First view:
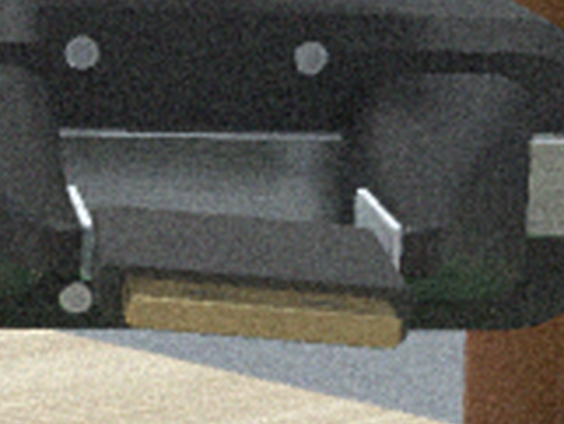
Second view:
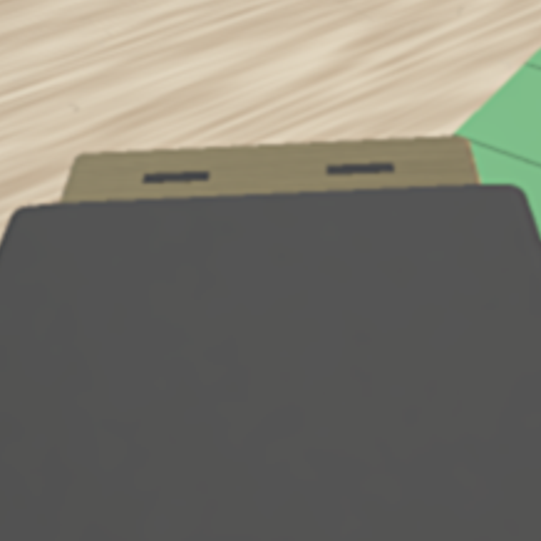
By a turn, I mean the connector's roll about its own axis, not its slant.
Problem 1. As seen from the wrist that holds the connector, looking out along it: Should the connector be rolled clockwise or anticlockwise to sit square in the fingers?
Clockwise

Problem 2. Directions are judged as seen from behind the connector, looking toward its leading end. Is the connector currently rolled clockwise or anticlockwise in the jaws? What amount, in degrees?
4.2 deg anticlockwise

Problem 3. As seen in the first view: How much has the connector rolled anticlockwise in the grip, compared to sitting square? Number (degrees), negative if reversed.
-4.2

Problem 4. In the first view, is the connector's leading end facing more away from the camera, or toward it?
Toward

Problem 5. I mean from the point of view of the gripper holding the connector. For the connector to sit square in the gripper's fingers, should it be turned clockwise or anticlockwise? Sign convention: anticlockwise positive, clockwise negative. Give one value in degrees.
-4.2
